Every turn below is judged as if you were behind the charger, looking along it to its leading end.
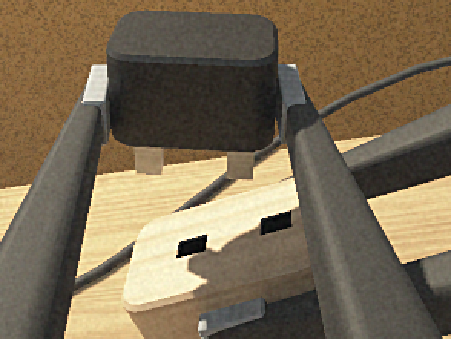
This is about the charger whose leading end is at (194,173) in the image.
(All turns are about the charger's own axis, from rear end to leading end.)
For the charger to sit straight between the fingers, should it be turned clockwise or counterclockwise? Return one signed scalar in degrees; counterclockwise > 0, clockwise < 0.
+5
